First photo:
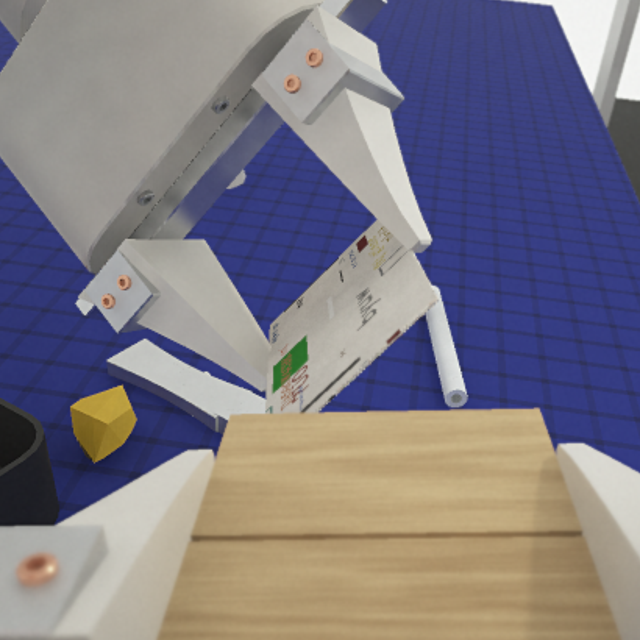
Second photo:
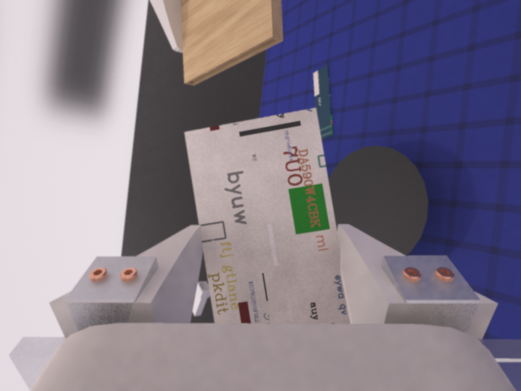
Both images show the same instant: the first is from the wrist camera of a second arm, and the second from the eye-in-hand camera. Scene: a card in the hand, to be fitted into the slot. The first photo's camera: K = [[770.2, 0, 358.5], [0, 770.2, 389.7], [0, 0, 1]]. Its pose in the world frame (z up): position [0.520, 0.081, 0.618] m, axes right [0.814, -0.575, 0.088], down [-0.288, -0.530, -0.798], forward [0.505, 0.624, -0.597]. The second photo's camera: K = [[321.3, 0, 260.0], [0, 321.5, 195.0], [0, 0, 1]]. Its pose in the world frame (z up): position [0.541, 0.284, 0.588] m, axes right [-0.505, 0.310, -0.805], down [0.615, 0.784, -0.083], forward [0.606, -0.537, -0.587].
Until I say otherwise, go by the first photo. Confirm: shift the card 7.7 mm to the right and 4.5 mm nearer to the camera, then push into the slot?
Not yet. Tilt the card's tail end 6.1° to the right and 3.6° nearer to the camera, pivoting on its tip. Twist it 42.2° anticlockwise, as seen from its tail end. Then make that move, and push it straight in.
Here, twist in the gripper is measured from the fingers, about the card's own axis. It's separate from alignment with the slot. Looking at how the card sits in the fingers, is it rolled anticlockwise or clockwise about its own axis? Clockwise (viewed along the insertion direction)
Anticlockwise
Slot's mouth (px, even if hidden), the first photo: [383, 423]
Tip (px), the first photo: [347, 382]
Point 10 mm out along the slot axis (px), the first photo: [383, 397]
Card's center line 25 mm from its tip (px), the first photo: [340, 340]
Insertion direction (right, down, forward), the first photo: [-0.02, 0.49, -0.87]
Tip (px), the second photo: [249, 120]
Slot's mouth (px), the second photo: [226, 65]
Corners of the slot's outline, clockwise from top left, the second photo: [188, 83], [272, 38], [278, 41], [193, 84]
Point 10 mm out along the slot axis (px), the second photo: [227, 89]
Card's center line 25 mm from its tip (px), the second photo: [259, 181]
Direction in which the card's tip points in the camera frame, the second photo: [-0.16, -0.99, 0.03]
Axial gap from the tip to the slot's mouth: 23.6 mm
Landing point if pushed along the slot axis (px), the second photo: [246, 61]
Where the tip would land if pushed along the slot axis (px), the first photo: [343, 441]
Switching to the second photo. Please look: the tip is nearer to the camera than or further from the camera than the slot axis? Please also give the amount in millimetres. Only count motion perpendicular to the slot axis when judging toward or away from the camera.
Nearer, 3.5 mm
